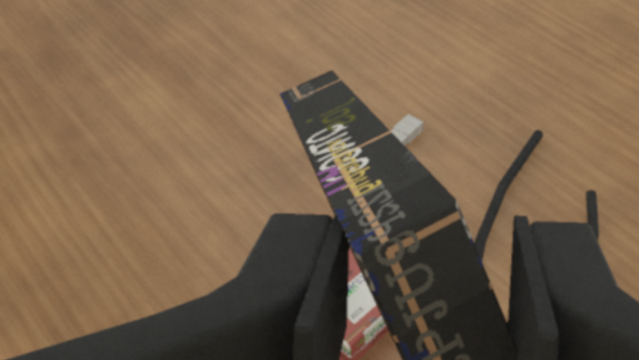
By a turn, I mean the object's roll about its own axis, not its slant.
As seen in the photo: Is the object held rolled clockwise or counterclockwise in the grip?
counterclockwise

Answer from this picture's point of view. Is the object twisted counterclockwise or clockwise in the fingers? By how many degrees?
24.5° counterclockwise

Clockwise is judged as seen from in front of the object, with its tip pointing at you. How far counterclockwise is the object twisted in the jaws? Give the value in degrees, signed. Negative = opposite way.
-24.5

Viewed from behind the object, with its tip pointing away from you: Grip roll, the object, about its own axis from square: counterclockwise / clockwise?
counterclockwise
